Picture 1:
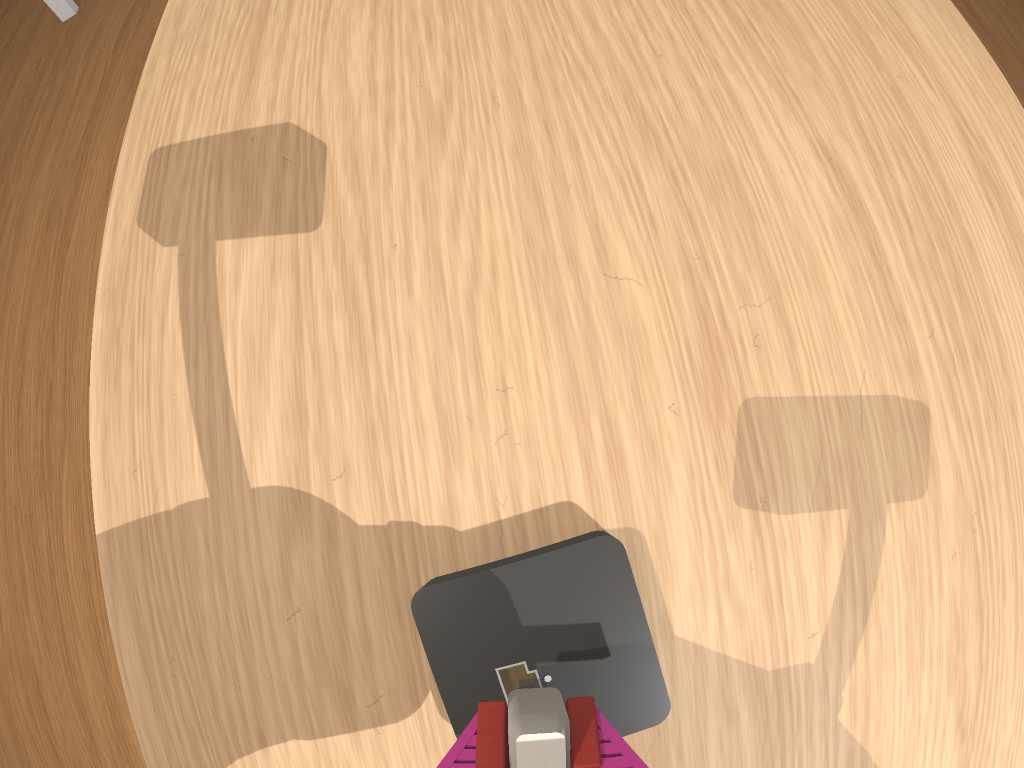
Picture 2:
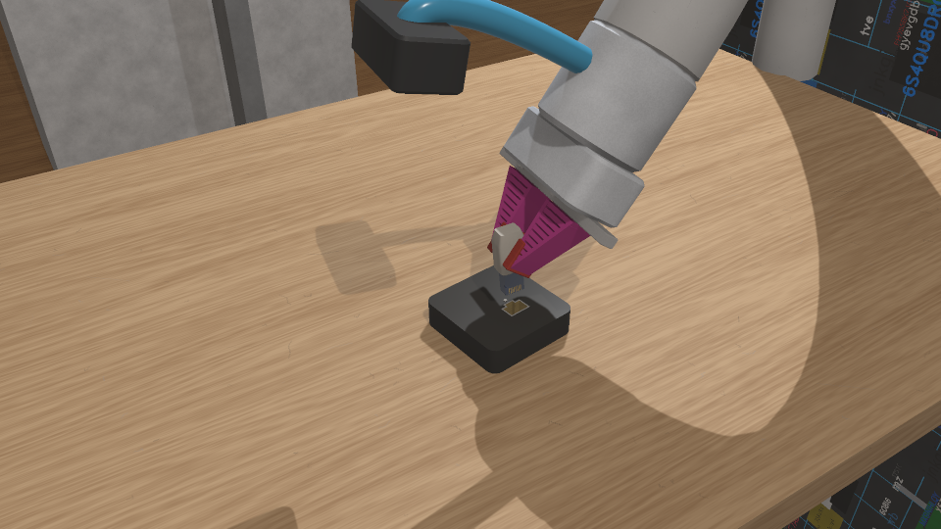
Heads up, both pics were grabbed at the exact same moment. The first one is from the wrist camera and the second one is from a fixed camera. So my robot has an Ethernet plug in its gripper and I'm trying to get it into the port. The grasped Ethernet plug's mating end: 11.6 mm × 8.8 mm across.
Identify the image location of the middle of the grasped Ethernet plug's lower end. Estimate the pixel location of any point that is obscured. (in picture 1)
[532, 698]
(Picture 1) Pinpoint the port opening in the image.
[517, 686]
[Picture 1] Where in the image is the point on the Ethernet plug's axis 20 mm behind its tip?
[536, 726]
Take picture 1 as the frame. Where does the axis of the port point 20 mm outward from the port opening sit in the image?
[514, 715]
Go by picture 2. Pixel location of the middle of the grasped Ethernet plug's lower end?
[512, 289]
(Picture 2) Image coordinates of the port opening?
[515, 307]
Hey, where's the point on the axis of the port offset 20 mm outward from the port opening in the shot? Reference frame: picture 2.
[516, 278]
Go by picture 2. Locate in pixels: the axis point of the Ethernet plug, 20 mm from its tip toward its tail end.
[510, 259]
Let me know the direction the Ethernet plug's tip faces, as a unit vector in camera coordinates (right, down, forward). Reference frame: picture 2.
[0.09, 0.82, 0.56]
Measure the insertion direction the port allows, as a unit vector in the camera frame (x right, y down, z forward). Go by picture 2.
[0.01, 0.82, 0.58]
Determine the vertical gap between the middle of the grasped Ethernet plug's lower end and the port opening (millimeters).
10 mm
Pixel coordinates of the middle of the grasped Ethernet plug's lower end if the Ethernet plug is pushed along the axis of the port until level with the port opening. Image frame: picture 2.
[511, 303]
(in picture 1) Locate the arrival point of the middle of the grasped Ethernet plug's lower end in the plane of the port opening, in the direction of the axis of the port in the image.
[532, 685]
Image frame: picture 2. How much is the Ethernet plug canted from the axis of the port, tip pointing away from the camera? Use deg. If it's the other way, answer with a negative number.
-1
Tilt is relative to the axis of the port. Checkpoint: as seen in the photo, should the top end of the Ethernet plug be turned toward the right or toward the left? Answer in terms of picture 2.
right
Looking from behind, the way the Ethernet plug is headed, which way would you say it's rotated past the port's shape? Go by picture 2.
Clockwise.
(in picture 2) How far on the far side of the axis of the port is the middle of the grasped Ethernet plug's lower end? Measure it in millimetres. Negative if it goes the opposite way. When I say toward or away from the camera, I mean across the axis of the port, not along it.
4
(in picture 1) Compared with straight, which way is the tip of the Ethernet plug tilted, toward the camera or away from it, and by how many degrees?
Away from the camera, 4°
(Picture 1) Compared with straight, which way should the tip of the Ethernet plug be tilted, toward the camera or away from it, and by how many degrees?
Toward the camera, 4°
